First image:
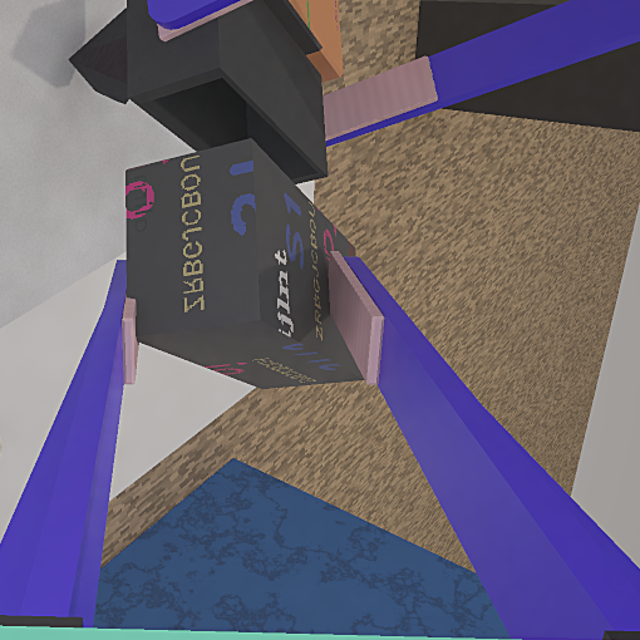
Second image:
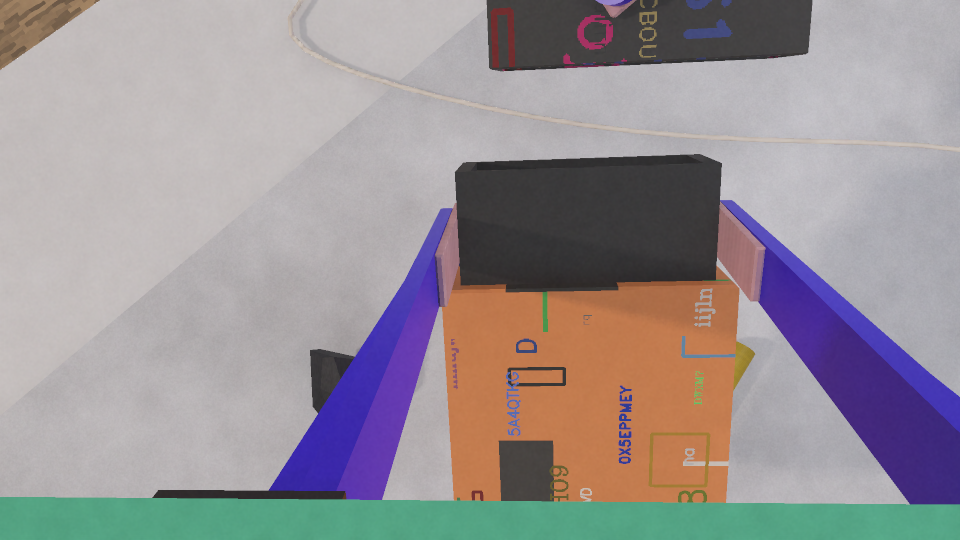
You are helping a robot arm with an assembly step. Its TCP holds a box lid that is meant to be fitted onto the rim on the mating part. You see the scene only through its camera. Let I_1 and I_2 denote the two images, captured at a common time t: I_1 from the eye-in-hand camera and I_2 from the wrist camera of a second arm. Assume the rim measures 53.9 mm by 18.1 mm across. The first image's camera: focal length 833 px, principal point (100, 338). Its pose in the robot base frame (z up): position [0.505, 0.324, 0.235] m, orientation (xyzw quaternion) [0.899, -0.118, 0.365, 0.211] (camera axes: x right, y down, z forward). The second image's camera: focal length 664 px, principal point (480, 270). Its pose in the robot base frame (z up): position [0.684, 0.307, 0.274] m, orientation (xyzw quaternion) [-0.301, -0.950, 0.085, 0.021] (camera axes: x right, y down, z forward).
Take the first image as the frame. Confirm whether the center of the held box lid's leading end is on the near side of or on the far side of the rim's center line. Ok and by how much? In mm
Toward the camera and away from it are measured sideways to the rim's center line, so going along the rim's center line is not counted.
Near side, 12 mm
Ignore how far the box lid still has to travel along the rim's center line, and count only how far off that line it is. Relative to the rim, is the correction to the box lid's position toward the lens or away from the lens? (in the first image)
Away from the lens
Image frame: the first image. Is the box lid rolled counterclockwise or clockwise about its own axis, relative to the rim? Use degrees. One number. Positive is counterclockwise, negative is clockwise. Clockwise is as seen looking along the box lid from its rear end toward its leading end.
-3
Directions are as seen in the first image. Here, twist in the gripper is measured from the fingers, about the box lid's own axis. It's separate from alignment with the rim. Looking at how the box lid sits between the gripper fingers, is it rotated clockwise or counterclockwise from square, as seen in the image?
Counterclockwise
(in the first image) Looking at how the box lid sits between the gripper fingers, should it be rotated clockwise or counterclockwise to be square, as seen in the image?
Clockwise
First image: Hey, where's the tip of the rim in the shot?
(238, 141)
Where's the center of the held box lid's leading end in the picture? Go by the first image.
(254, 212)
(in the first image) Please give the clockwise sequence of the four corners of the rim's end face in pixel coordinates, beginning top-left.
(127, 97), (219, 67), (328, 176), (251, 194)
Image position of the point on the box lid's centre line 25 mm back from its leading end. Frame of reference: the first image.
(260, 349)
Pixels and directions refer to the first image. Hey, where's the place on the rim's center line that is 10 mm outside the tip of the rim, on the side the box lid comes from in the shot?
(240, 188)
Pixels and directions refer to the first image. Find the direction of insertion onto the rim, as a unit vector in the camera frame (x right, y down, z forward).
[0.00, -0.98, 0.22]
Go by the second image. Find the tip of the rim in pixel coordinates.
(582, 162)
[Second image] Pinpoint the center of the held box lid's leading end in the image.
(637, 63)
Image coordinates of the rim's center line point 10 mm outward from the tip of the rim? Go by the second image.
(582, 115)
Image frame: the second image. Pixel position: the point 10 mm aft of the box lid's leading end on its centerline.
(638, 9)
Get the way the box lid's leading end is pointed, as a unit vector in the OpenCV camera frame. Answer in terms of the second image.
[0.04, 0.96, 0.27]
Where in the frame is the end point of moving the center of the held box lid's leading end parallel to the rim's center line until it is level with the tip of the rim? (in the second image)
(635, 164)
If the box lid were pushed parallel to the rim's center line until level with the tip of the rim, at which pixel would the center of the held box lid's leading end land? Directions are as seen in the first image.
(249, 110)
